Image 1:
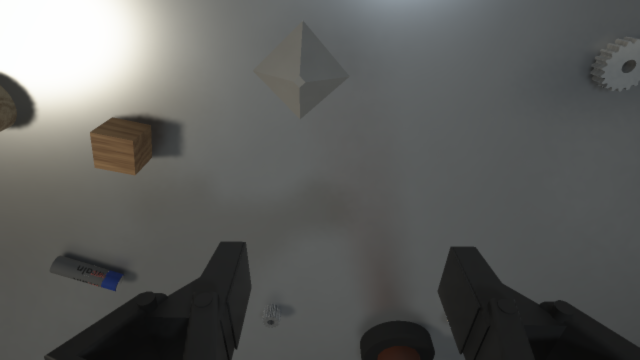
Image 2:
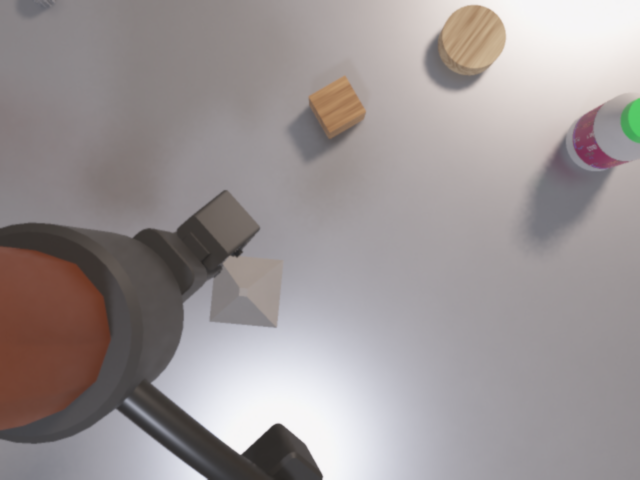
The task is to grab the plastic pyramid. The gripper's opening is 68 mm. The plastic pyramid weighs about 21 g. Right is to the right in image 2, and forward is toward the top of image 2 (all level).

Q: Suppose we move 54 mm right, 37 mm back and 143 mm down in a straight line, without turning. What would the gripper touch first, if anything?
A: Nothing
